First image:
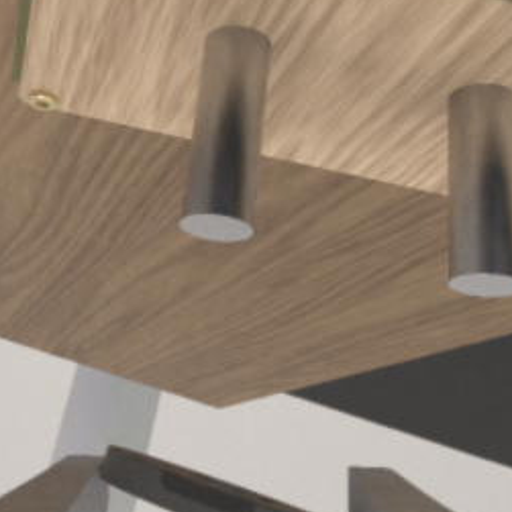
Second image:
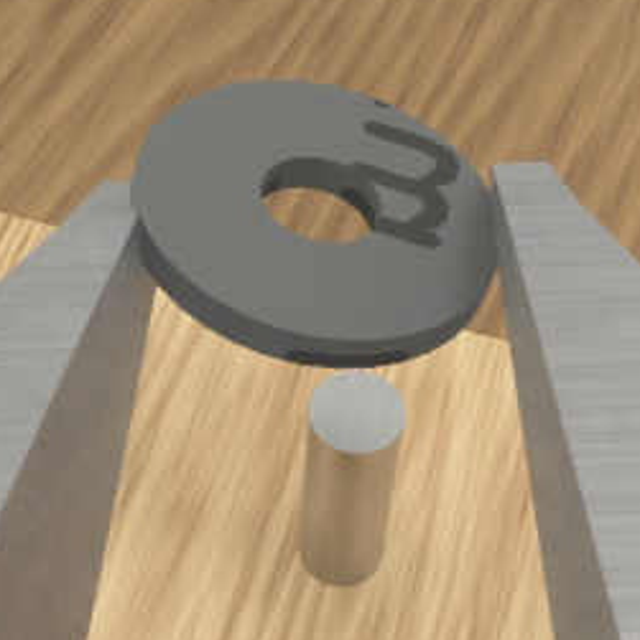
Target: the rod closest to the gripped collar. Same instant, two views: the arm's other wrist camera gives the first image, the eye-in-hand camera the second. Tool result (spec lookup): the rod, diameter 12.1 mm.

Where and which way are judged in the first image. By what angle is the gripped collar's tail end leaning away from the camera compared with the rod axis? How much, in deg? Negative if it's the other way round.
7

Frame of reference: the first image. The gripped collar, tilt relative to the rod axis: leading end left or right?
Right

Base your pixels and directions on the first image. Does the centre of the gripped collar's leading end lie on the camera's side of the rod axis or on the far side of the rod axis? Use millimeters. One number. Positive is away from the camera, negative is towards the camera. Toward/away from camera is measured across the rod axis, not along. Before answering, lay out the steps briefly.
The first image: leading end at (235, 489), rod at (216, 228)
The second image: leading end at (312, 229), rod at (357, 411)
Let g be the gap along the axis, d the offset away from the first image's camera, and s the offset to the right in the first image
s ≈ 7.0 mm
In the first image it looks 35.7 mm out along the axis: 0.94 g + 0.35 d - 0.01 s = 35.7
In the second image it looks 17.7 mm out along the axis: 0.54 g + 0.84 d - 0.07 s = 17.7
Solving: g = 39.4 mm, d = -3.7 mm
Answer: -3.7
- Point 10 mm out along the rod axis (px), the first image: (209, 286)
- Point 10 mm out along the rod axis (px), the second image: (362, 365)
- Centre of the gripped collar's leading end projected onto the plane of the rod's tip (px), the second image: (299, 434)
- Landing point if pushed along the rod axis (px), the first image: (260, 225)

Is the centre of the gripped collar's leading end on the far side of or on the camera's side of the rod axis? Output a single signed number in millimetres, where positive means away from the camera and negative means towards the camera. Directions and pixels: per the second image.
-4.1
